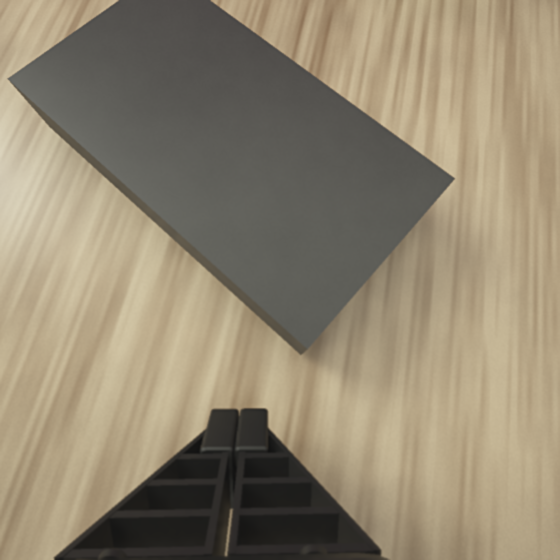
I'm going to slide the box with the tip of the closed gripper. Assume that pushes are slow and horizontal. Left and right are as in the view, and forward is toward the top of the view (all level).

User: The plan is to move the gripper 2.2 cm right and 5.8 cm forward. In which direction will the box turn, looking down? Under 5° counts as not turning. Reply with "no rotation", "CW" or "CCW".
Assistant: CCW

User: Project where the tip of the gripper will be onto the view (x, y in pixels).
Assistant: [305, 261]

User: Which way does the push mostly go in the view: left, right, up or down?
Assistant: up

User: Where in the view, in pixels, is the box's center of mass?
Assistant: [229, 149]

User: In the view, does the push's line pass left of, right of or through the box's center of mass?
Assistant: Right of it
